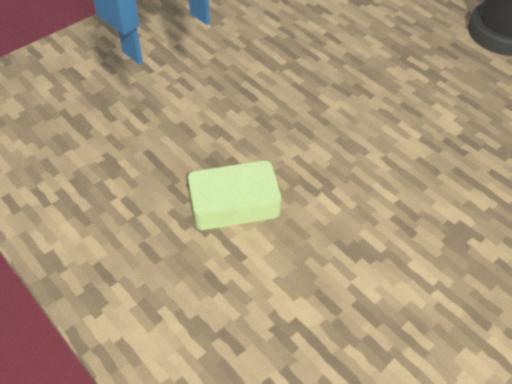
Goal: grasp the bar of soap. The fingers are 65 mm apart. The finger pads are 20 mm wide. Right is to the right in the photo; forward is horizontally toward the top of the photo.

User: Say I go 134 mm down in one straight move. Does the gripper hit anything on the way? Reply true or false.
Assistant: false
